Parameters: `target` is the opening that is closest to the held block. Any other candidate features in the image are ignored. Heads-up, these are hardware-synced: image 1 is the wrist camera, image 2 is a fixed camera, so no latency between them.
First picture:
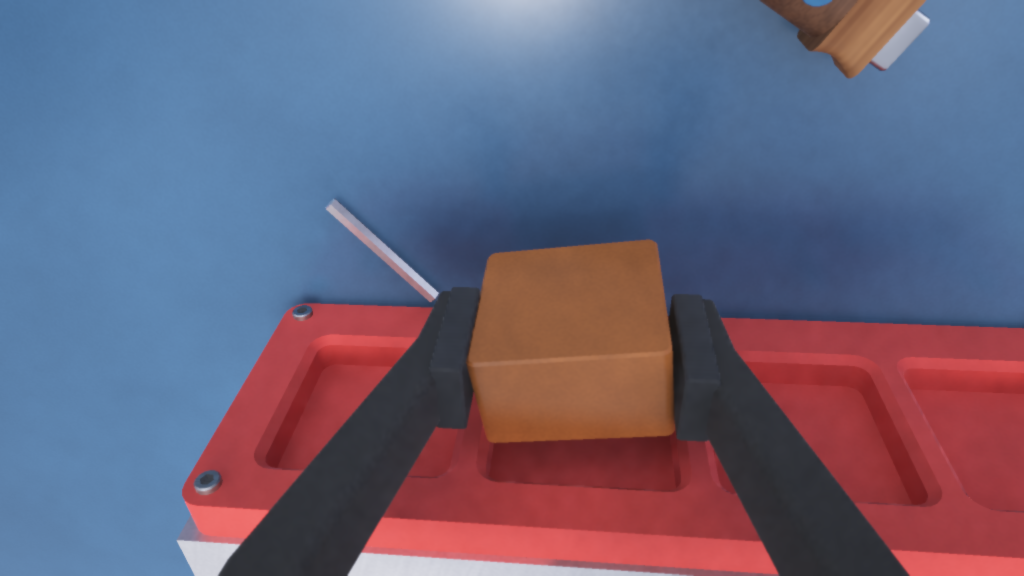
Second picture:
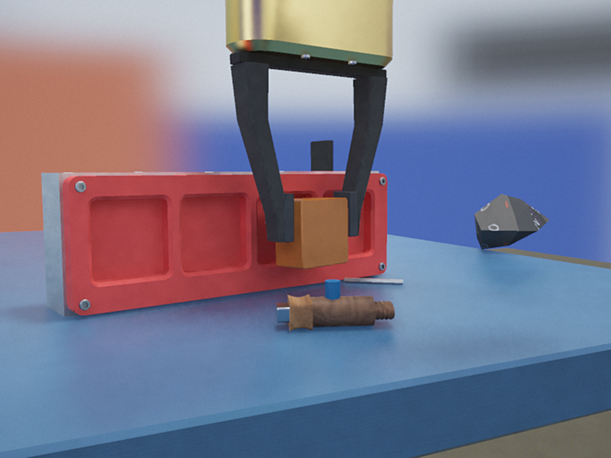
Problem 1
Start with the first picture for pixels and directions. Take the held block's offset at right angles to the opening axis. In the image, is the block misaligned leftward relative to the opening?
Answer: Yes

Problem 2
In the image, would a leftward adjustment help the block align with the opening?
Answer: No

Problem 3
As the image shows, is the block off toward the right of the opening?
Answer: No

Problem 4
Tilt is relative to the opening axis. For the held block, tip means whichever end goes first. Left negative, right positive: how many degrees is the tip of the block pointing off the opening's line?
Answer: 8°

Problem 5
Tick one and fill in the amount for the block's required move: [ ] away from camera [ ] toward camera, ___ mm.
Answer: Toward camera, 1 mm

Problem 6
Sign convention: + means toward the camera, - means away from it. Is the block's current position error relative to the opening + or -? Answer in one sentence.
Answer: The error is -.
